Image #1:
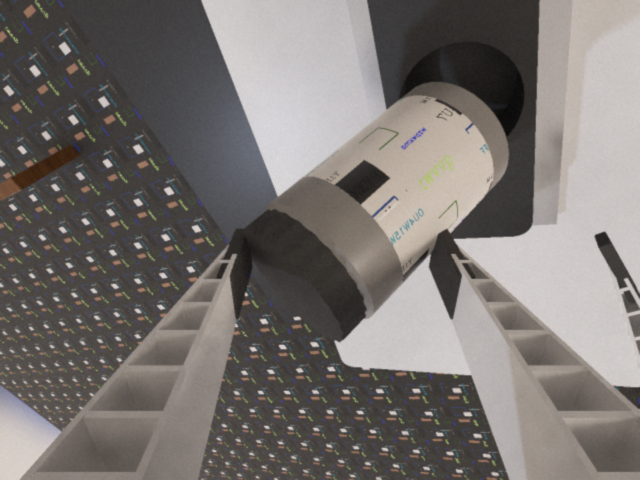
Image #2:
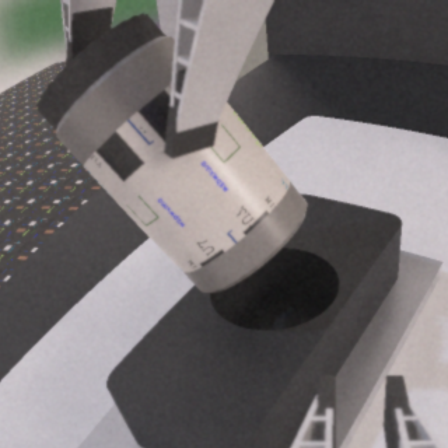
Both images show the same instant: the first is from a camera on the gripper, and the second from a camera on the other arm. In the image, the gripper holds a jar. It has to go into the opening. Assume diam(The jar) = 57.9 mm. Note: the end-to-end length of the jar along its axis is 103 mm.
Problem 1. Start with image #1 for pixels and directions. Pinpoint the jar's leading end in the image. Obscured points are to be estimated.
(450, 138)
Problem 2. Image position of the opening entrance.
(458, 105)
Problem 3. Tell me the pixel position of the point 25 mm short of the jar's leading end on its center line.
(418, 169)
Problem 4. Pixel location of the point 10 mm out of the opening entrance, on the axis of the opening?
(457, 113)
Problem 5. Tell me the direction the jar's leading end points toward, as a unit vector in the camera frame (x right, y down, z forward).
[0.70, -0.62, 0.36]
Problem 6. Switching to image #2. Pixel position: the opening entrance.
(274, 285)
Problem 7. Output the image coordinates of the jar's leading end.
(254, 246)
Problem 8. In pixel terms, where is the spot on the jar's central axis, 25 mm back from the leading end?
(216, 203)
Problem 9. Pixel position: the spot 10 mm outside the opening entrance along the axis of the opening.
(272, 267)
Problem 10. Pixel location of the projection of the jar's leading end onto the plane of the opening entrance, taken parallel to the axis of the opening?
(260, 291)
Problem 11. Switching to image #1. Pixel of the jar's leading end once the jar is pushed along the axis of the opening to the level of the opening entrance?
(452, 119)
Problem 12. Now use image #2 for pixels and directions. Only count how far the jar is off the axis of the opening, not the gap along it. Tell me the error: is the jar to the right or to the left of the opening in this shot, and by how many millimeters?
To the left, 6.5 millimeters
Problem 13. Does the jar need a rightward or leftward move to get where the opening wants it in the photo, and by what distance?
Rightward, 6.5 mm
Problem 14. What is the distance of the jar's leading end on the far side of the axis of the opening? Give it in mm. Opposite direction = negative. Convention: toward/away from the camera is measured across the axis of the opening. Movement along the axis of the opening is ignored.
-3.1
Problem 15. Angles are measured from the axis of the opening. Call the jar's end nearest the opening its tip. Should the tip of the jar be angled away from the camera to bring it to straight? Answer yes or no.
yes
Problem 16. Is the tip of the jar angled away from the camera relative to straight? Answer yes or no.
no
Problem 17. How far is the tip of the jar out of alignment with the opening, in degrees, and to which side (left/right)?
31.0 degrees, right
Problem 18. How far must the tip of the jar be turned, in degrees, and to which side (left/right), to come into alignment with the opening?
31.0 degrees, left
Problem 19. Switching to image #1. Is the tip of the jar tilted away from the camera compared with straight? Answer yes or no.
no
